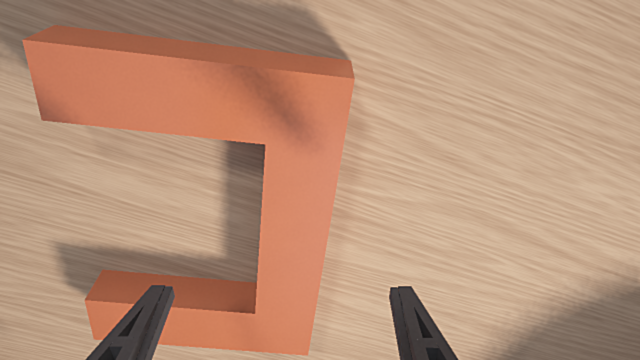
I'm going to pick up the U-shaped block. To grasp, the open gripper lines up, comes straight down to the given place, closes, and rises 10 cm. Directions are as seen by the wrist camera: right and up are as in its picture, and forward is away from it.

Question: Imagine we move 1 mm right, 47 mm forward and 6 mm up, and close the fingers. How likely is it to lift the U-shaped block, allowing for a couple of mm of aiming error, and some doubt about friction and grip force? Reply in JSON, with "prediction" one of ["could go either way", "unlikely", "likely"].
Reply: {"prediction": "likely"}
